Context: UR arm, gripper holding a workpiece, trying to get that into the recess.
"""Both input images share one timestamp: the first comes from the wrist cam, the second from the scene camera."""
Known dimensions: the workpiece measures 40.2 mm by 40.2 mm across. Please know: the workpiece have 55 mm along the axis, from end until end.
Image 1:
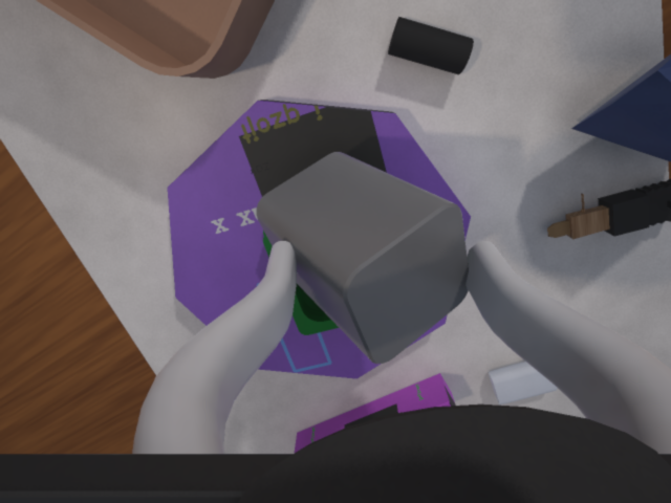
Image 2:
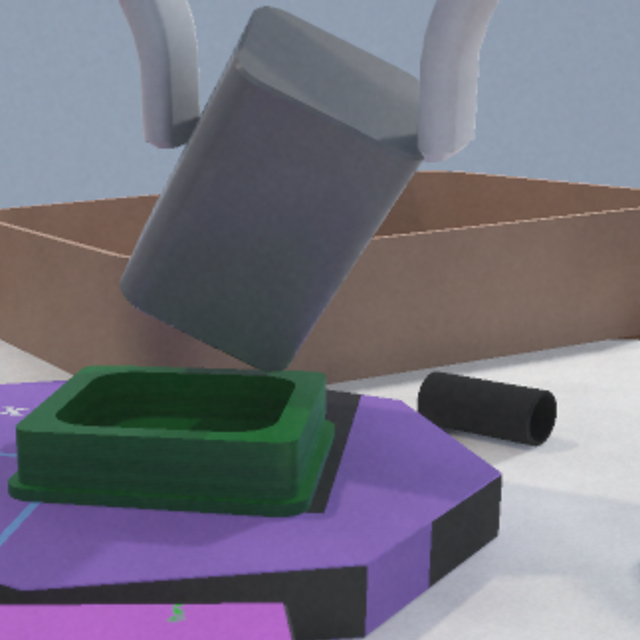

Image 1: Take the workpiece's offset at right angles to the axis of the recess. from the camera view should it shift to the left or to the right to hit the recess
to the right

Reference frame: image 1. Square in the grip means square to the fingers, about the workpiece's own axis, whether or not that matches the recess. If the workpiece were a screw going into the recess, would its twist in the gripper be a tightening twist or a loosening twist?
It would be a loosening twist of 21 degrees.

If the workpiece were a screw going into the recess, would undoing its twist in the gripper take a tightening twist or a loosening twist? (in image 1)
It would take a tightening twist of 21 degrees.

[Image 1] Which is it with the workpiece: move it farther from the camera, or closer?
Move it farther from the camera, 29.9 mm.

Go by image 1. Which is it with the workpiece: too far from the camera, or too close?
Too close to the camera, 29.9 mm.

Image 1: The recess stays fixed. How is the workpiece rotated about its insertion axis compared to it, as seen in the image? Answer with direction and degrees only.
counterclockwise 6 degrees

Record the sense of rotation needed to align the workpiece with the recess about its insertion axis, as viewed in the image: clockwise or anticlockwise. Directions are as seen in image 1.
clockwise

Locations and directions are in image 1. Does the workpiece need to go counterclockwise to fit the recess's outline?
No

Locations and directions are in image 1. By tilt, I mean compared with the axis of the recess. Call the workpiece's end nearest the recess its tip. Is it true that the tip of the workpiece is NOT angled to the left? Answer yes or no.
no

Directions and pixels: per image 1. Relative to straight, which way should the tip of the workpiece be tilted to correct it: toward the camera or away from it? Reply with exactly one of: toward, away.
away

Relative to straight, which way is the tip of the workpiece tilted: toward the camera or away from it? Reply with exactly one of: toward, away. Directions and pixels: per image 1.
toward
